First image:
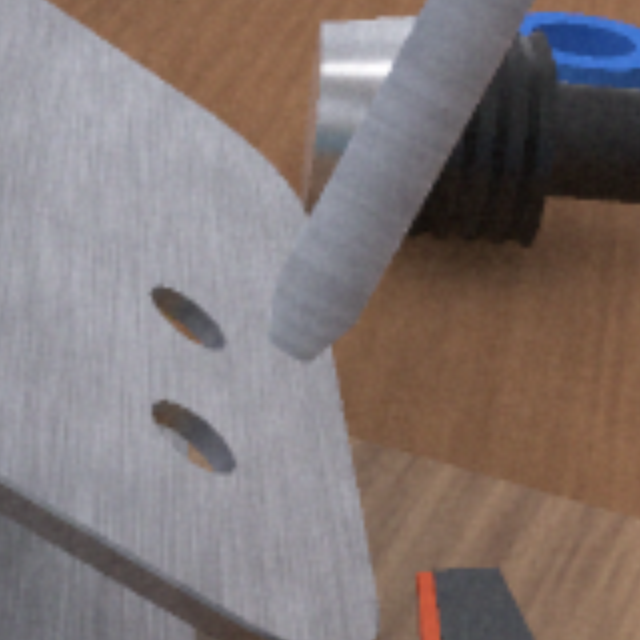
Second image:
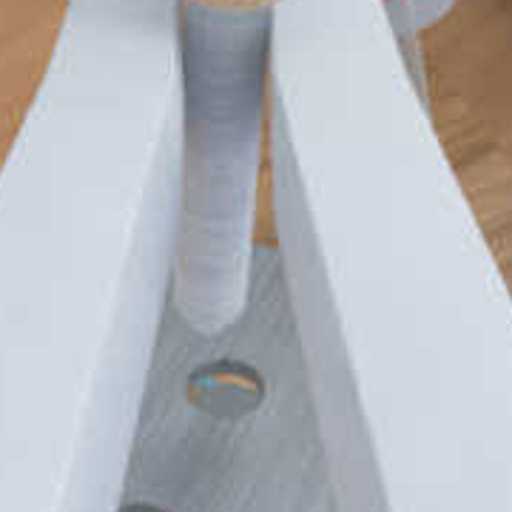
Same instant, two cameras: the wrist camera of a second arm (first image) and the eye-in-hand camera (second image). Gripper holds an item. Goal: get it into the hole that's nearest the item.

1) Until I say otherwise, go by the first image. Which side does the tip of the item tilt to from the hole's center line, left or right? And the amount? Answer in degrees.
11 degrees right
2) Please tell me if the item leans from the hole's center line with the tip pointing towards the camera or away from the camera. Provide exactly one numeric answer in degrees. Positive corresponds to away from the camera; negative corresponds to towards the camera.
-10
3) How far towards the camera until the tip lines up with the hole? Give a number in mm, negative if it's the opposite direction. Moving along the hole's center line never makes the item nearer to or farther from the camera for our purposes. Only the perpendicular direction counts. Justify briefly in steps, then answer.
The first image: tip at (288,350), hole at (193,437)
The second image: tip at (208,317), hole at (225,388)
Let g be the gap along the axis, d the offset away from the first image's camera, and s the offset to the right in the first image
s ≈ 1.5 mm
In the first image it looks 11.1 mm out along the axis: 0.92 g + 0.39 d = 11.1
In the second image it looks 7.8 mm out along the axis: 0.68 g - 0.54 d + 0.5 s = 7.8
Solving: g = 11.5 mm, d = 1.4 mm
Answer: 1.4
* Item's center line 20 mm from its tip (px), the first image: (399,147)
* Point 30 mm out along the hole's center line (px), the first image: (407,183)
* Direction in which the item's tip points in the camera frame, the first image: [-0.46, 0.86, 0.22]
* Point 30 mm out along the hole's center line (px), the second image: (227,196)
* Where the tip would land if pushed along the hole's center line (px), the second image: (208,387)
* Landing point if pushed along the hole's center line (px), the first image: (209,443)
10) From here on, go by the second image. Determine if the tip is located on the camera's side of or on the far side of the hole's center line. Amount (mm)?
0.0 mm
